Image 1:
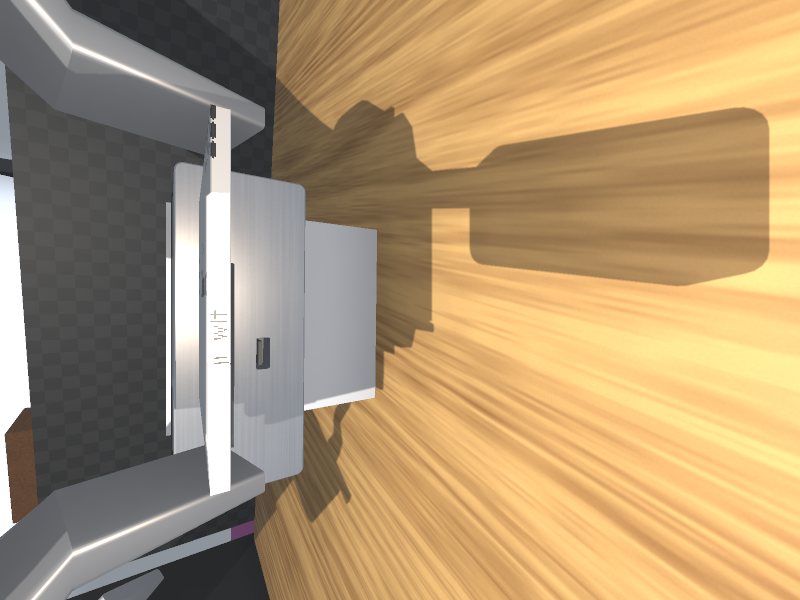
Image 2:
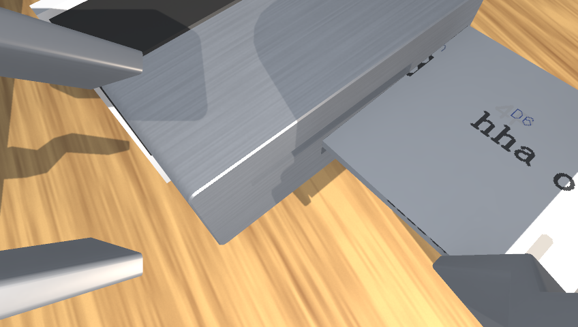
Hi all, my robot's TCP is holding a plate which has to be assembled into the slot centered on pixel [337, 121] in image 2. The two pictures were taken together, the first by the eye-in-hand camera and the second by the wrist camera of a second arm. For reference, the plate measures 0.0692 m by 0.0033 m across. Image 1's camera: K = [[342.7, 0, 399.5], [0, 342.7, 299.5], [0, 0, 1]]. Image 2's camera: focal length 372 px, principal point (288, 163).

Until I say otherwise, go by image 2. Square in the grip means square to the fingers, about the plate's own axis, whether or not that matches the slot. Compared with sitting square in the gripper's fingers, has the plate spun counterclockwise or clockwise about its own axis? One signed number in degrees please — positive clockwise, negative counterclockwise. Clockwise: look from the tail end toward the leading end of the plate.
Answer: 0
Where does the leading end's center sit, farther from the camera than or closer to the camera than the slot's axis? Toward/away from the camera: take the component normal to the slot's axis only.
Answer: Farther
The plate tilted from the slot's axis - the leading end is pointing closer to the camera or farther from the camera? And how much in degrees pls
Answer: Farther, 1 degree
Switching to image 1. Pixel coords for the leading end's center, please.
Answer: (204, 300)
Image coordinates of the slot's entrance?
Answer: (227, 356)
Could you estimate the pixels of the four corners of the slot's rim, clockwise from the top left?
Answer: (219, 262), (234, 263), (234, 447), (219, 450)
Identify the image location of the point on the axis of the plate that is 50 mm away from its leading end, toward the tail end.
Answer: (213, 300)
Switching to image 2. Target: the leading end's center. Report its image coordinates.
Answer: (400, 81)
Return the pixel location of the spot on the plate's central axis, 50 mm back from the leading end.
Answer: (543, 185)
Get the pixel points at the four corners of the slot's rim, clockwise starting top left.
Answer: (251, 181), (412, 62), (409, 71), (252, 188)
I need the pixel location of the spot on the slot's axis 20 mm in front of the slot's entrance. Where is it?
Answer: (381, 162)
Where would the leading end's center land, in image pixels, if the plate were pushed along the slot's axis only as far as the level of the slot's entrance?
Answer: (388, 71)
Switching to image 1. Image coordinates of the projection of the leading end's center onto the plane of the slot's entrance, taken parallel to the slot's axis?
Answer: (203, 299)
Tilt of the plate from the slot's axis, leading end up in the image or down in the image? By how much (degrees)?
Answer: Down, 1 degree
